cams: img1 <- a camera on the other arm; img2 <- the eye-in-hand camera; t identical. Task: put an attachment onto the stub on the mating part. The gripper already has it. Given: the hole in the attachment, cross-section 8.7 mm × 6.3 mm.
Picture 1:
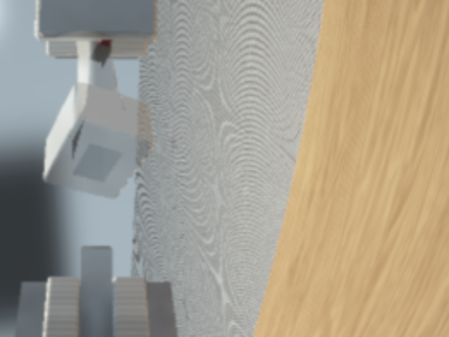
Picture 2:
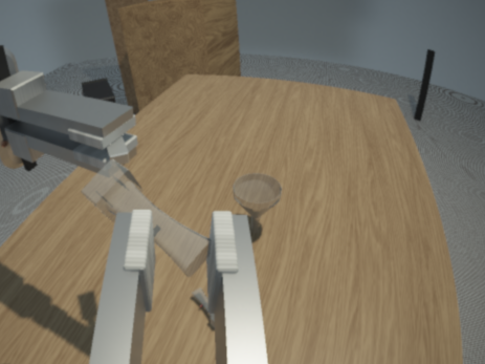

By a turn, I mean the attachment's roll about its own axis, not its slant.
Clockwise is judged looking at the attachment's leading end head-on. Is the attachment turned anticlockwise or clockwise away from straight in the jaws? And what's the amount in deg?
Clockwise, 24°
